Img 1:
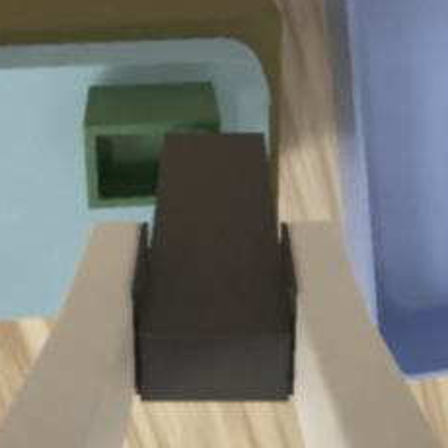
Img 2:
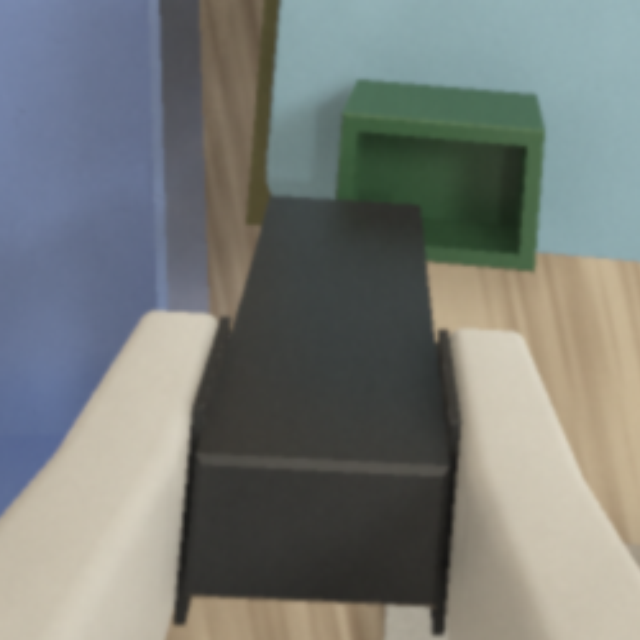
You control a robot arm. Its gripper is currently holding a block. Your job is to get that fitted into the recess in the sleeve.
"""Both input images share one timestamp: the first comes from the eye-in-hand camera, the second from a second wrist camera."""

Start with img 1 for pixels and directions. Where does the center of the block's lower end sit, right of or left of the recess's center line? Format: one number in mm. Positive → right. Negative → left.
14.7
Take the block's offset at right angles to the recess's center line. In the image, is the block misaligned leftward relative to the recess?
No
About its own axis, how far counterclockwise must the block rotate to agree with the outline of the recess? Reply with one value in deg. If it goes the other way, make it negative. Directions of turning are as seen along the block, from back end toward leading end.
0
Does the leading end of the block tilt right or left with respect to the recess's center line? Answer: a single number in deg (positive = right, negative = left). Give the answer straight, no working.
5
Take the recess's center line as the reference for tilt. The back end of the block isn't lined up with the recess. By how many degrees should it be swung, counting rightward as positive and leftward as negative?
+5°
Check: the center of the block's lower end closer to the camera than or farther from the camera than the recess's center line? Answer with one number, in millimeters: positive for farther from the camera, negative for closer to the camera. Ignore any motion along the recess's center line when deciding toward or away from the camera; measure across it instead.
-4.8
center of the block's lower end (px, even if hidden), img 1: (214, 155)
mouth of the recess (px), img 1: (153, 165)
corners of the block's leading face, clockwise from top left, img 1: (167, 133), (261, 133), (260, 177), (168, 177)
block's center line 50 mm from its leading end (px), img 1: (214, 294)
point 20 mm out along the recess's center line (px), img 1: (155, 210)
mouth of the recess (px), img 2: (438, 192)
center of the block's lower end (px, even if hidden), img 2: (342, 240)
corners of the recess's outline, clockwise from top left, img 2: (357, 131), (527, 146), (519, 254), (348, 239)
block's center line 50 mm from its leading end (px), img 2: (326, 422)
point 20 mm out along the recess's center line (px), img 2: (433, 240)
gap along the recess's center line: 7.7 mm
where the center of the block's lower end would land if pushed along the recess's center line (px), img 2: (348, 221)
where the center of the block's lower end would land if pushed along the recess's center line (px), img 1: (211, 140)
